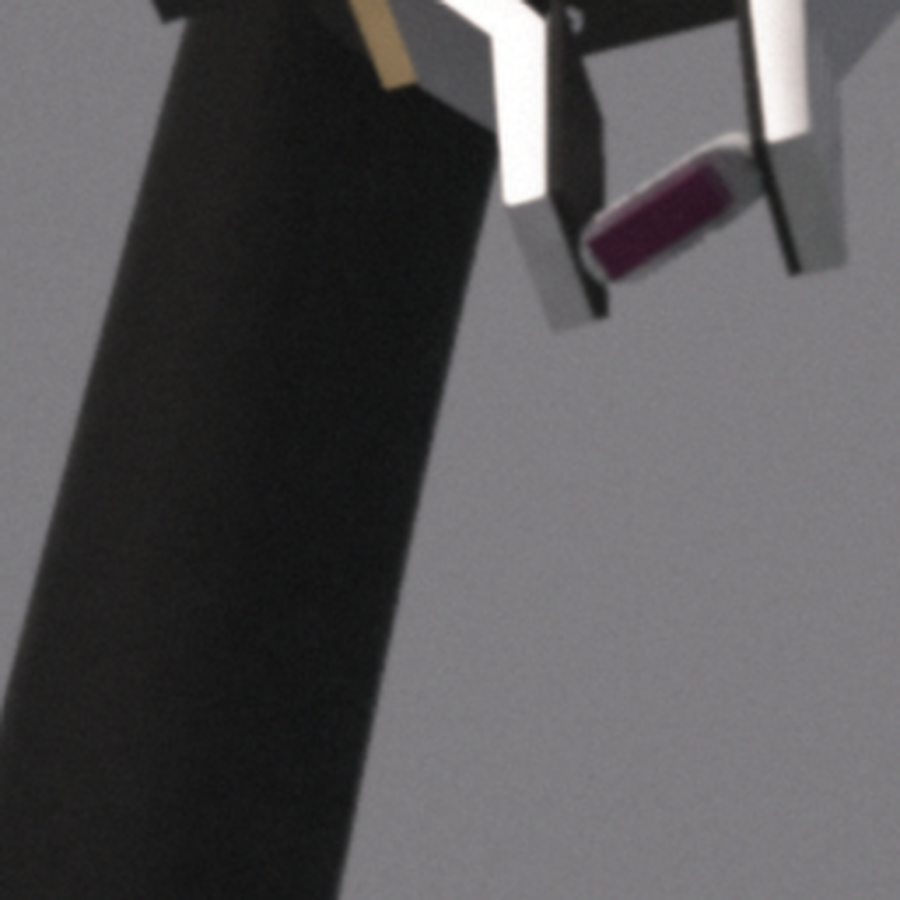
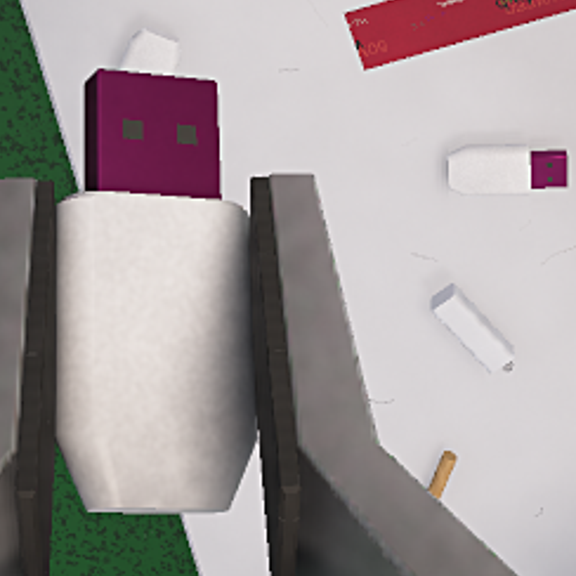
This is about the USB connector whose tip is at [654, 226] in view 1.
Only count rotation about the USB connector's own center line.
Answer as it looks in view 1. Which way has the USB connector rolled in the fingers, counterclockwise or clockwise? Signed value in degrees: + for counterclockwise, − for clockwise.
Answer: +20
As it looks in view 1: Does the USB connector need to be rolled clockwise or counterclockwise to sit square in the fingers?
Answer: clockwise
